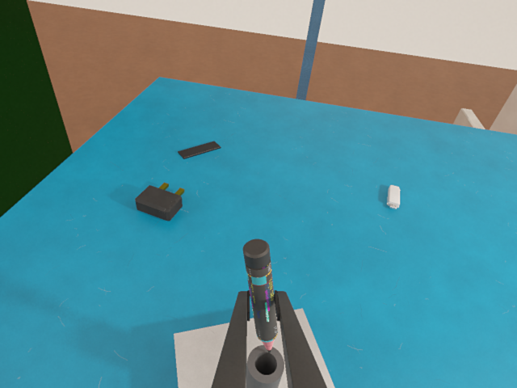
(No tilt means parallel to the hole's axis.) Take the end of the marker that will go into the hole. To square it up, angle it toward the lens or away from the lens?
Away from the lens

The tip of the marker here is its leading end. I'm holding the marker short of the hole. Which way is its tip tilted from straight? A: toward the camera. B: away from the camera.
A

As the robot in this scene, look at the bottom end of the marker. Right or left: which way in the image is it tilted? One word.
right

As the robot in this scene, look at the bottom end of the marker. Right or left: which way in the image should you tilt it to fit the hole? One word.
left

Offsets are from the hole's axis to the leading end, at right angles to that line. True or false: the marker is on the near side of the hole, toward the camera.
False
